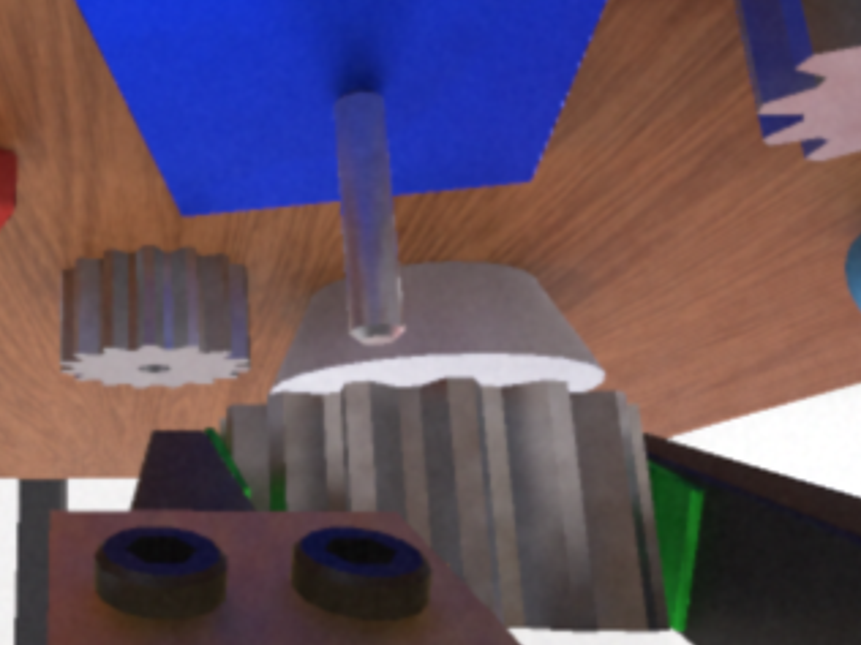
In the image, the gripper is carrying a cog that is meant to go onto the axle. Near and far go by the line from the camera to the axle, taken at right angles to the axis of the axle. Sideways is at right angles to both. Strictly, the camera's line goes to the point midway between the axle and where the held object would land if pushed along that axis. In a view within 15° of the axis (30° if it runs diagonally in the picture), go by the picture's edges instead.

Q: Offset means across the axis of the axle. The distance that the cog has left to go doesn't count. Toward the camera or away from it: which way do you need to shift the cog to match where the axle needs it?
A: Away

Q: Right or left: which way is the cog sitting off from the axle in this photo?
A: right

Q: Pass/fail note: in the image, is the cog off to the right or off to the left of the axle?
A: Off to the right
